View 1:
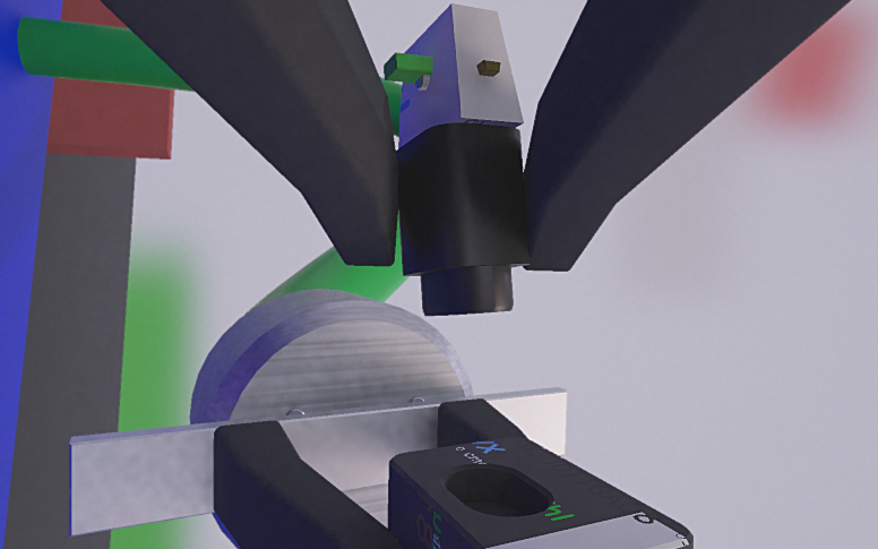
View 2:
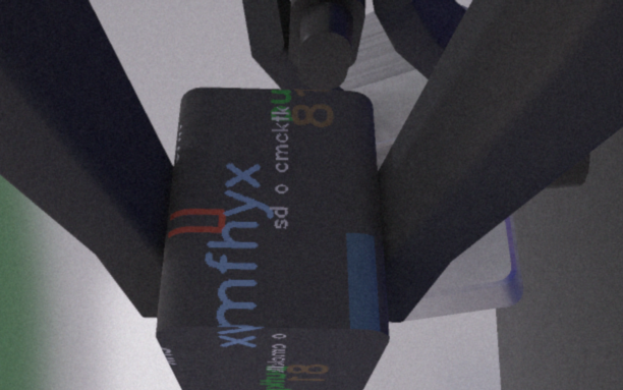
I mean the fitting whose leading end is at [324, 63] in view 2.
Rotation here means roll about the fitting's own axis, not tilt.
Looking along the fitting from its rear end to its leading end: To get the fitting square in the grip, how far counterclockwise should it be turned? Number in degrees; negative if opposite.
-26
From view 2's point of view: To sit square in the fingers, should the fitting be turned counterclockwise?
Yes
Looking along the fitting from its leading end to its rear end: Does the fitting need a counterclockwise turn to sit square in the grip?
Yes
